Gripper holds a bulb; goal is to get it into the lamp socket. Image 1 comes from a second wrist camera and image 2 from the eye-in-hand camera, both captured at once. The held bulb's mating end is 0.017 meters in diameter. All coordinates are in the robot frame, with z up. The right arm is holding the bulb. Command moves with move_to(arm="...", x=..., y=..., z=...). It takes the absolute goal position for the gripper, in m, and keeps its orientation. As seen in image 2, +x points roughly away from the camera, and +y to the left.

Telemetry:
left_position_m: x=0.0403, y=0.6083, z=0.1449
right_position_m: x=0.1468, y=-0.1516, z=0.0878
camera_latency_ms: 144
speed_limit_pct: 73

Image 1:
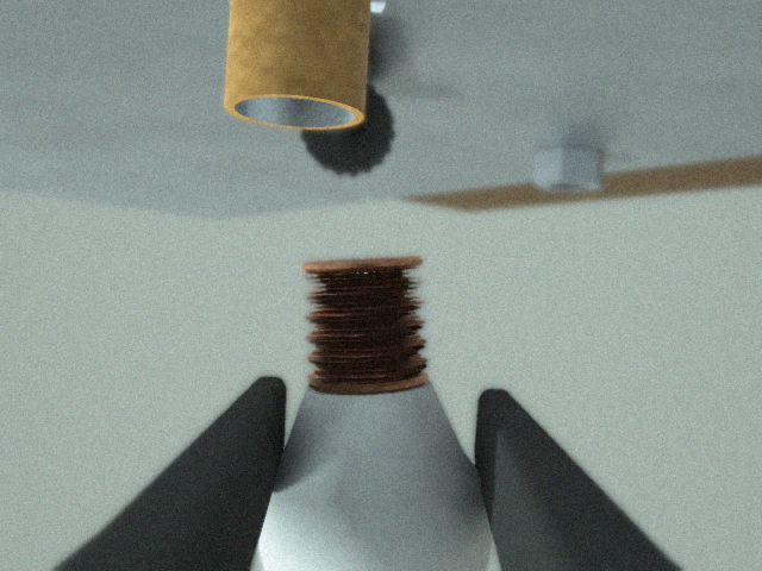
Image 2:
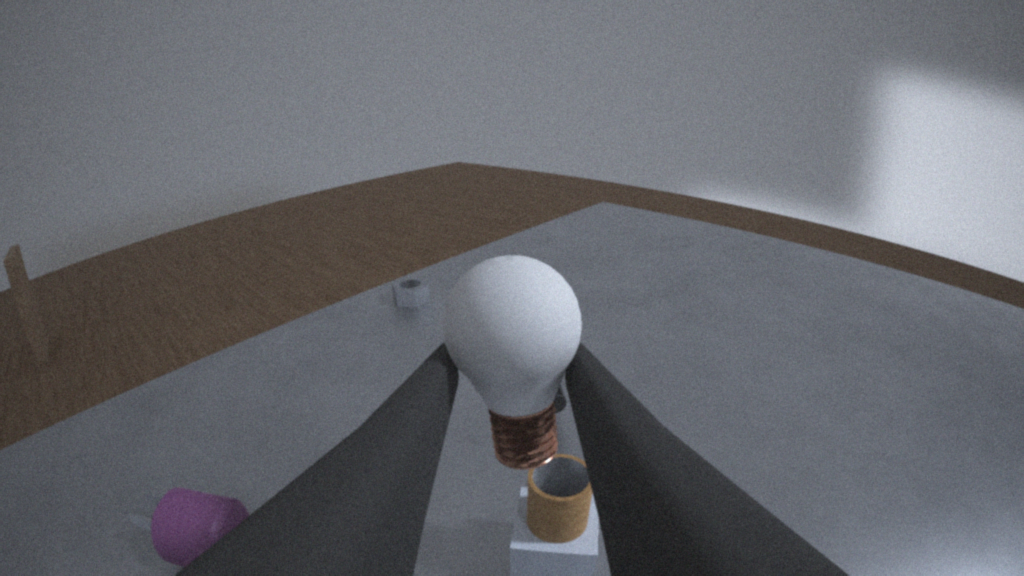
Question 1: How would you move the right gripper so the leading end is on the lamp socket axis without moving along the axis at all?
move_to(arm="right", x=0.1589, y=-0.1627, z=0.0878)
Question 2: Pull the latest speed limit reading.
73%
